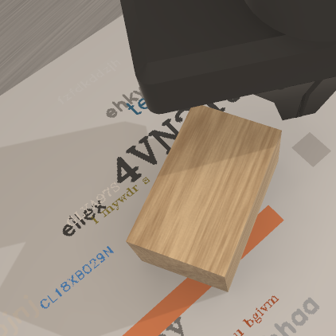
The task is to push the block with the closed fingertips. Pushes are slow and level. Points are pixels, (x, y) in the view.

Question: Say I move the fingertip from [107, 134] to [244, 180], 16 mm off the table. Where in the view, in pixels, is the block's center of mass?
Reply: [210, 196]

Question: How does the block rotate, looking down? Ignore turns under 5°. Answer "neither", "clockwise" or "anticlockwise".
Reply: clockwise
